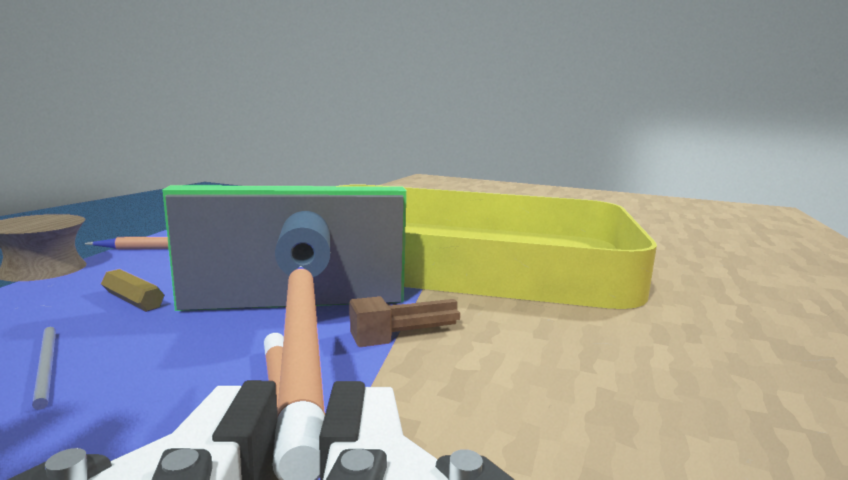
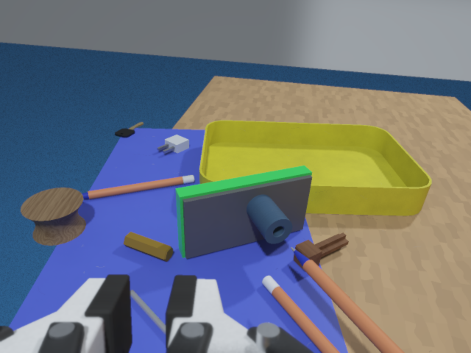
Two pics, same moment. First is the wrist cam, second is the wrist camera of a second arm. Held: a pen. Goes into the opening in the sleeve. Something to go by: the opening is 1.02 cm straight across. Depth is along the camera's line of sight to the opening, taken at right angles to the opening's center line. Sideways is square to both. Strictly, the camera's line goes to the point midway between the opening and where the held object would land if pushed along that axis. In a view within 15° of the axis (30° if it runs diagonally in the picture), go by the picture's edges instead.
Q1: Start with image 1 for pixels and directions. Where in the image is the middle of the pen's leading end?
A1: (300, 267)

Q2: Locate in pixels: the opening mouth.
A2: (302, 253)

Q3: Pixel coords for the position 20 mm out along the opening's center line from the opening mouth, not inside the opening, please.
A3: (300, 267)

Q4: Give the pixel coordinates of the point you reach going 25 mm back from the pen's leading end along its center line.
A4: (300, 282)

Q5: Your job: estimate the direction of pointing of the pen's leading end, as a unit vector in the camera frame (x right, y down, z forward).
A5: [-0.23, -0.19, 0.95]

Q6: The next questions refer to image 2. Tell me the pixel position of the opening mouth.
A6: (278, 231)

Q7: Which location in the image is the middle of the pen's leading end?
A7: (291, 247)

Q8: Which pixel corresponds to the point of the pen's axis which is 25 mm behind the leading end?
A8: (310, 267)

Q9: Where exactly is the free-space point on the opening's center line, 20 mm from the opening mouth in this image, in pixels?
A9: (291, 247)

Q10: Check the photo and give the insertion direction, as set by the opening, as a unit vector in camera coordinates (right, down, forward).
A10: [-0.38, -0.49, 0.78]

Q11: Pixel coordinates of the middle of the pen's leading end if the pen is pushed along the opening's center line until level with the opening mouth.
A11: (278, 231)

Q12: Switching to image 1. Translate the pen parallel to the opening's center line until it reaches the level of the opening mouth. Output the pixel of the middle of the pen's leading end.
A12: (302, 253)

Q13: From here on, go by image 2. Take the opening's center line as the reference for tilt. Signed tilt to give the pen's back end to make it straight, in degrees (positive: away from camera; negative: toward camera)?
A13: +2°

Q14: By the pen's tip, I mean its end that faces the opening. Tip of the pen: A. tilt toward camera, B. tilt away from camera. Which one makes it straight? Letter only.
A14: A

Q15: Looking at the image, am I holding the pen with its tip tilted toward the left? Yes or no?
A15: Yes
